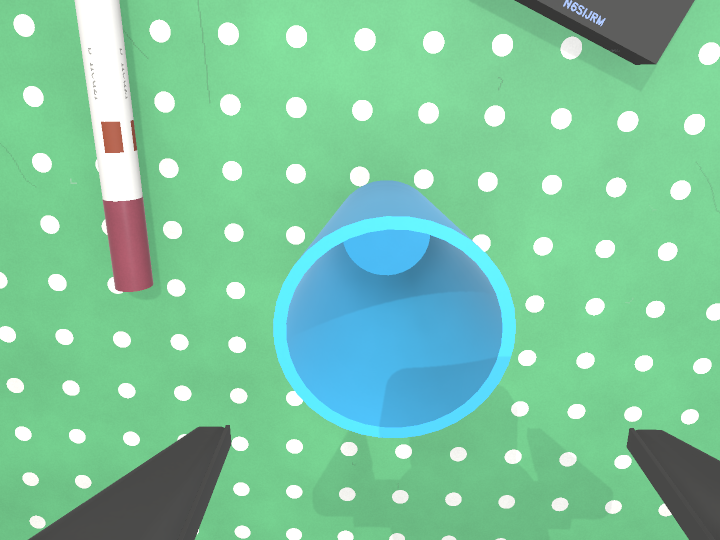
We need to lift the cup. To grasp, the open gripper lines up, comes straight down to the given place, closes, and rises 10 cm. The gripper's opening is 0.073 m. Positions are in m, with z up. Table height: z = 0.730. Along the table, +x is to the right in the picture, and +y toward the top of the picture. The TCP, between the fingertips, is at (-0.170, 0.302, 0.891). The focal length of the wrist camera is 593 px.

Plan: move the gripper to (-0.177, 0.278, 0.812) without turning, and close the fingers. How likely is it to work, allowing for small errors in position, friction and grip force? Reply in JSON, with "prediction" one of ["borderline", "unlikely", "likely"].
{"prediction": "borderline"}
